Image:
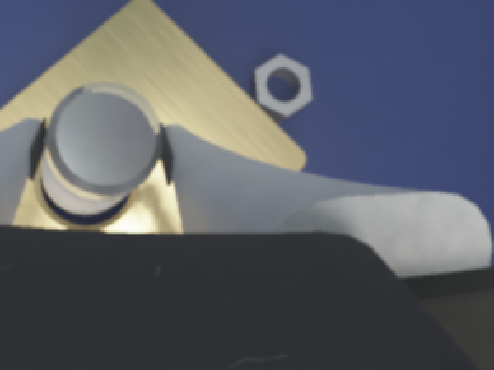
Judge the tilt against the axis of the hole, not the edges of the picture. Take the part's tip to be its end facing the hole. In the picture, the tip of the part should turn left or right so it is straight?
right
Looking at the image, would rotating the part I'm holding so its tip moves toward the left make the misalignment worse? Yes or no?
Yes
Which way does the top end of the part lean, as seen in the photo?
Right
